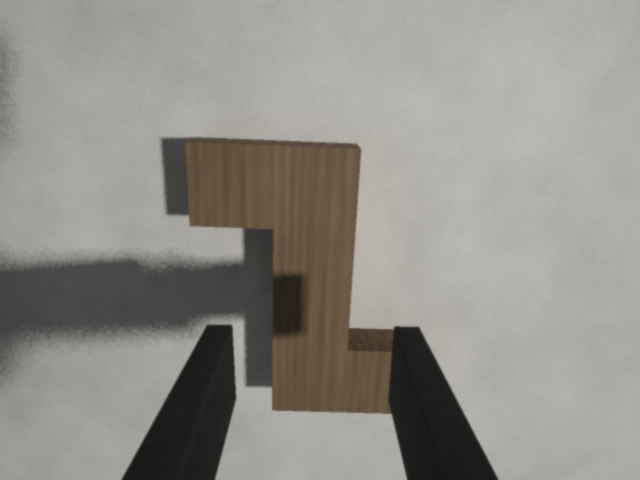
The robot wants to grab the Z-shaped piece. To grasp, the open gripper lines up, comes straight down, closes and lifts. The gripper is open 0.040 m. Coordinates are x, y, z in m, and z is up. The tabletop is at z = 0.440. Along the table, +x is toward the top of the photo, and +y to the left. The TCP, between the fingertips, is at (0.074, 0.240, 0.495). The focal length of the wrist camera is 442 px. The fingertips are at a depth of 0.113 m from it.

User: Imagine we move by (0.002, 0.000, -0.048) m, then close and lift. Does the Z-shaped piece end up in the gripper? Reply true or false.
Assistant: true

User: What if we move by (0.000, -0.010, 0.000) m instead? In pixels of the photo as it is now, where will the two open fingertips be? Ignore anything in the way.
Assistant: (274, 363) and (430, 364)

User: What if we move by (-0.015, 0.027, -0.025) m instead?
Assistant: (166, 358) and (291, 359)
